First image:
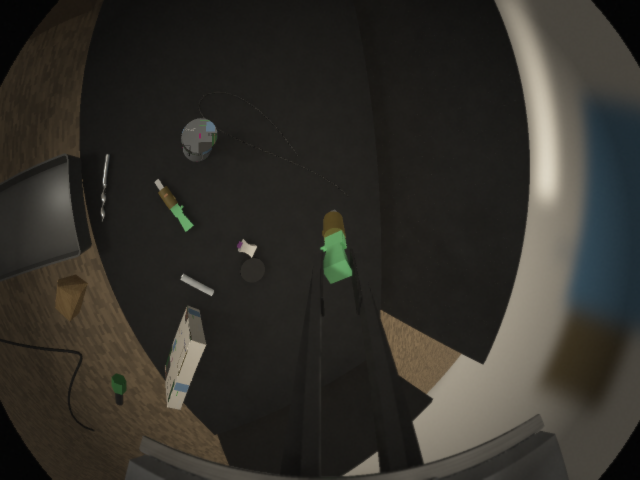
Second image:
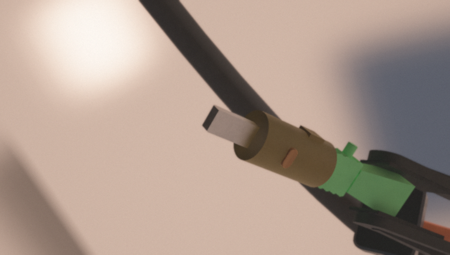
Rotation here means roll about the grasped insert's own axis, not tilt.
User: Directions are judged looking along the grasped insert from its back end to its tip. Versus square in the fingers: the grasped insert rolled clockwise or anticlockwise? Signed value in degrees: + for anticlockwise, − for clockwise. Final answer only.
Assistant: 26

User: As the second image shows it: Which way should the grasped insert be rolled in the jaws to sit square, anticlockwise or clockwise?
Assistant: anticlockwise

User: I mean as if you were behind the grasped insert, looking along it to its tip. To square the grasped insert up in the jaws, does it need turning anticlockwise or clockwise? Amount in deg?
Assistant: clockwise, 26 deg
